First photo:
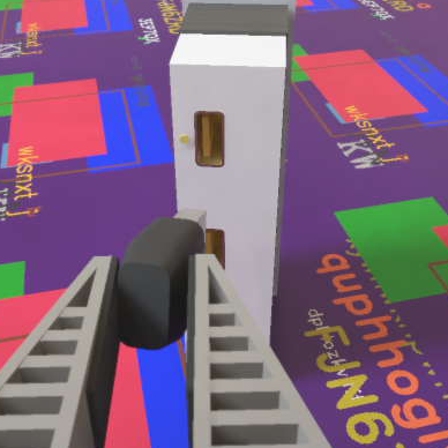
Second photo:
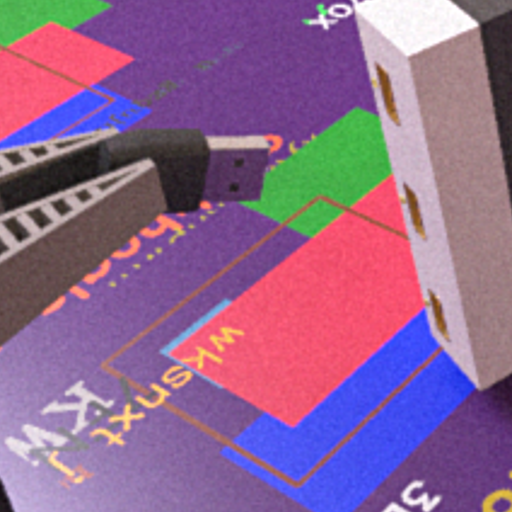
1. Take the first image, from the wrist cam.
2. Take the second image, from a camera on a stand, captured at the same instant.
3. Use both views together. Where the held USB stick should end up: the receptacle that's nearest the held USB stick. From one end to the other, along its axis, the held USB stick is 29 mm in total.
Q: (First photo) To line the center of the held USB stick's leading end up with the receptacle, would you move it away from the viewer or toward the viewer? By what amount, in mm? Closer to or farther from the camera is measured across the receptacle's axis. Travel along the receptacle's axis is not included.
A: Toward, 3.9 mm
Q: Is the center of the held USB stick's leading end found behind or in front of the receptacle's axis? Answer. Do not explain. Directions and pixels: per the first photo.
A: Behind
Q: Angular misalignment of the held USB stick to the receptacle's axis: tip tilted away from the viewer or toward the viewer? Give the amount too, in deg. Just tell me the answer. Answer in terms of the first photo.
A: Away, 23°
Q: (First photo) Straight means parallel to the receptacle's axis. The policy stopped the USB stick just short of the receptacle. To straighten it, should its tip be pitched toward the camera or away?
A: Its tip should be pitched toward the camera.
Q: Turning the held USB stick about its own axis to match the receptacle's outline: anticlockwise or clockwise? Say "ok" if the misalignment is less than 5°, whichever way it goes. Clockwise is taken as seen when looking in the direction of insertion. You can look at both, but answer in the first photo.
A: ok
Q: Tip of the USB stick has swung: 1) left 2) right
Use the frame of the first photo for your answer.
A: 2
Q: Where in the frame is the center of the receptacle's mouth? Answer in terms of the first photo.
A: (209, 139)
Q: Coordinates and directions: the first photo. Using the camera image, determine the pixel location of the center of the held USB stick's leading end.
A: (193, 241)
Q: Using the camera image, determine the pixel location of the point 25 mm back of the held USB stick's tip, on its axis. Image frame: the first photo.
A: (152, 294)
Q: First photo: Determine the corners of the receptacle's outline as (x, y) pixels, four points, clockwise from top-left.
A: (196, 113), (221, 114), (221, 165), (198, 164)
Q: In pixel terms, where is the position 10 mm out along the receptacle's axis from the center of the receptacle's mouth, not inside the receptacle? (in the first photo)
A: (204, 166)
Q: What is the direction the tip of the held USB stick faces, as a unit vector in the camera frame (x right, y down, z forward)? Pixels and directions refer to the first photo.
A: [0.20, -0.15, 0.97]
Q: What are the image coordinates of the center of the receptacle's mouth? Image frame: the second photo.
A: (387, 94)
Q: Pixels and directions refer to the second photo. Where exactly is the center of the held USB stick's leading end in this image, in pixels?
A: (262, 168)
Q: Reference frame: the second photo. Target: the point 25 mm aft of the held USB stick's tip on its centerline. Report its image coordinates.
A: (126, 172)
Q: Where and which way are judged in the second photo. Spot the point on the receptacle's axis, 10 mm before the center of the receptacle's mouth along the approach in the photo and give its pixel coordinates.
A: (342, 114)
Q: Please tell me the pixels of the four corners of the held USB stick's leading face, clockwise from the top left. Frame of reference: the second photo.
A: (264, 135), (271, 146), (260, 201), (253, 189)
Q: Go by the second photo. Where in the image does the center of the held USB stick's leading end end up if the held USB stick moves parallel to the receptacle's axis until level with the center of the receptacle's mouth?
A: (391, 109)
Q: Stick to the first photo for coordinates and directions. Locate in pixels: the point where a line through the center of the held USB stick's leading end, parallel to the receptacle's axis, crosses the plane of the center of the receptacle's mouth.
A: (209, 155)
